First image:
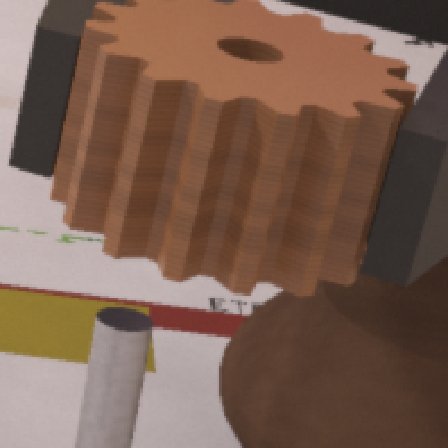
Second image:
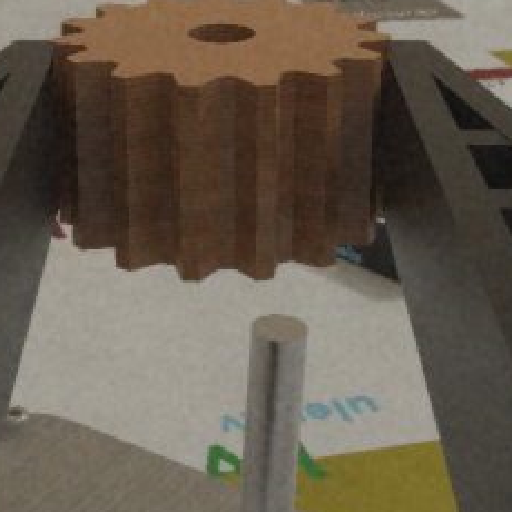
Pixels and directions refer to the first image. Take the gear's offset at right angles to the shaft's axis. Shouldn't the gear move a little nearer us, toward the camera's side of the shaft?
No
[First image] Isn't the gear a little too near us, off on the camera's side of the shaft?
Yes
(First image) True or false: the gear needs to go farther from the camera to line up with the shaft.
True
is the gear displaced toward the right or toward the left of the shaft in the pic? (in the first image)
toward the right
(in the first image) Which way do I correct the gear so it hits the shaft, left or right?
left
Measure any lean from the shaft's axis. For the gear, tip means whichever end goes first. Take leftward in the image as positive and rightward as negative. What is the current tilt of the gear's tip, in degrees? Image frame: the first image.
3°
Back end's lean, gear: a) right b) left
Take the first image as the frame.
a
